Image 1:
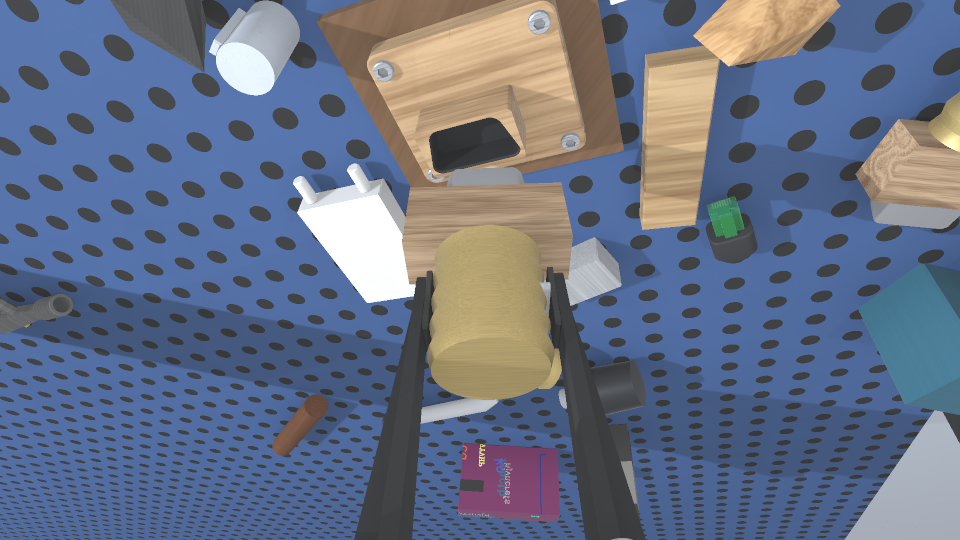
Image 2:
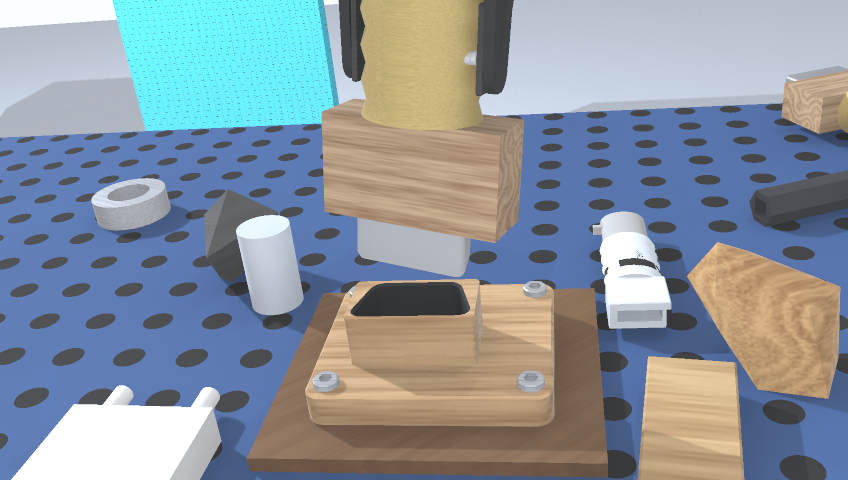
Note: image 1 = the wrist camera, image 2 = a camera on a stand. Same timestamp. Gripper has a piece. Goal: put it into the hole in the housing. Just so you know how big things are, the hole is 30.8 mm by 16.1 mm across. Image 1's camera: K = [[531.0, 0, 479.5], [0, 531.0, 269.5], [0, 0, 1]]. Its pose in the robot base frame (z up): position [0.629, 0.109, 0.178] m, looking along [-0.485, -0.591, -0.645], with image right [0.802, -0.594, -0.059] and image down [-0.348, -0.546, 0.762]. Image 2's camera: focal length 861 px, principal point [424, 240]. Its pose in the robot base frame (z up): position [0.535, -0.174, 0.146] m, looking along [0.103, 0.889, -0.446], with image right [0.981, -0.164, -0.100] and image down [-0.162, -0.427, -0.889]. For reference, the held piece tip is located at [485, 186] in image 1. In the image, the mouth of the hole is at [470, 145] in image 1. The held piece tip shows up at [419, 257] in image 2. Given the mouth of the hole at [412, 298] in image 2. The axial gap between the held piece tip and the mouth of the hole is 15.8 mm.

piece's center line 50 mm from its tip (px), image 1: [488, 295]
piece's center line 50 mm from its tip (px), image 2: [422, 60]
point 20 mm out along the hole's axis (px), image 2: [404, 232]
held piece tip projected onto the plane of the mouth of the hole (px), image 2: [426, 310]
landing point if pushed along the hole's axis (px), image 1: [488, 156]

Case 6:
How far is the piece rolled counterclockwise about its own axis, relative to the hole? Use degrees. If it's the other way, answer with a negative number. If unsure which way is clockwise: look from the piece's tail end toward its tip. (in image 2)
-17

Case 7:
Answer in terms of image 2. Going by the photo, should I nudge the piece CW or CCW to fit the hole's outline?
Nudge it 17° CCW.

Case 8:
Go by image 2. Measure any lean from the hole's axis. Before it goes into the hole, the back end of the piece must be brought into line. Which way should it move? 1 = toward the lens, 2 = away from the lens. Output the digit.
1

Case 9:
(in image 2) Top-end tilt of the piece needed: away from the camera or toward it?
The top end needs tilting 4° toward the camera.

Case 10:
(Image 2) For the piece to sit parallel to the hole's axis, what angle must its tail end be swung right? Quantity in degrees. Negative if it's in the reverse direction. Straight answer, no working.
-7

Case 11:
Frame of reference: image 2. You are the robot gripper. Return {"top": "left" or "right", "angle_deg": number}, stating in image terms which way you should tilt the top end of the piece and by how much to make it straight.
{"top": "left", "angle_deg": 7}

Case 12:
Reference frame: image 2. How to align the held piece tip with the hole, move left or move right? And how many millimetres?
left, 3.1 mm

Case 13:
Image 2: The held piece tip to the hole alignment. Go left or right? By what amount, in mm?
left, 3.1 mm

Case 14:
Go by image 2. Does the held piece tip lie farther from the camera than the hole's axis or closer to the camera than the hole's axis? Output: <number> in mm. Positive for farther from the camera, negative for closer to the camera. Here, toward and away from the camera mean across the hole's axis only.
-6.8

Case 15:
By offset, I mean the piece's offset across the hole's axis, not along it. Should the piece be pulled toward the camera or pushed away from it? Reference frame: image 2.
pushed
